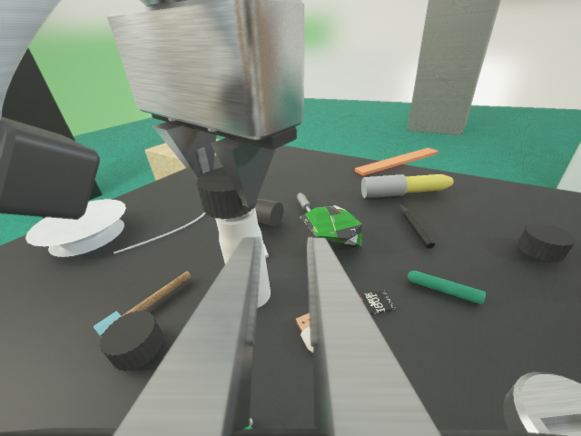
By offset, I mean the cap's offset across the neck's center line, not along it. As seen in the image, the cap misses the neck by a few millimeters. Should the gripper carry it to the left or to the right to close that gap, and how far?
To the right, 2.3 mm
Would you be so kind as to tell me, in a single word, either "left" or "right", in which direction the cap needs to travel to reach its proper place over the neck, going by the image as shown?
right
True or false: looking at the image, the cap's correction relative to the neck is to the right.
True
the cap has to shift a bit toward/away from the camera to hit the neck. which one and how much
away, 5.0 mm
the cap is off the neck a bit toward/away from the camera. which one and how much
toward, 5.0 mm
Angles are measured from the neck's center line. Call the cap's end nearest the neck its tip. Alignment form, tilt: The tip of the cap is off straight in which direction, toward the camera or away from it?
The tip is off straight by 2° away from the camera.
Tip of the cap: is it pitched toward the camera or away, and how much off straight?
Away, 2°
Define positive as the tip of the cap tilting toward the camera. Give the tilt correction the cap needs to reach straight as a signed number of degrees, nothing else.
2
